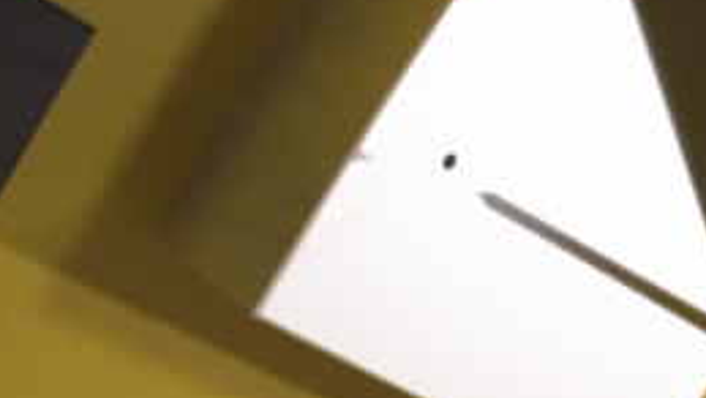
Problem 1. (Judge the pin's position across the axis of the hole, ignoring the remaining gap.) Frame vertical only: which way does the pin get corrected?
Toward the top
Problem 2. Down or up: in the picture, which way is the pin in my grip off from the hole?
down
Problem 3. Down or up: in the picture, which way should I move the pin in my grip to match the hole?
up
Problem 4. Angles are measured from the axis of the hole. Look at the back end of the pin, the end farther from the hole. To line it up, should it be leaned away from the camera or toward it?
Away
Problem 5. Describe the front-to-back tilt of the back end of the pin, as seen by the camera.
Leaning toward the camera
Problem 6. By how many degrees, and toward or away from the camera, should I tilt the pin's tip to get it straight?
4 degrees, toward the camera.
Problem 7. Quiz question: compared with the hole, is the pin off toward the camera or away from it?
Toward it
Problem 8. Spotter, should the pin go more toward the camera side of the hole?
No
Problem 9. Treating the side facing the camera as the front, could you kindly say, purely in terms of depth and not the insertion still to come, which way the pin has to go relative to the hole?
Toward the back
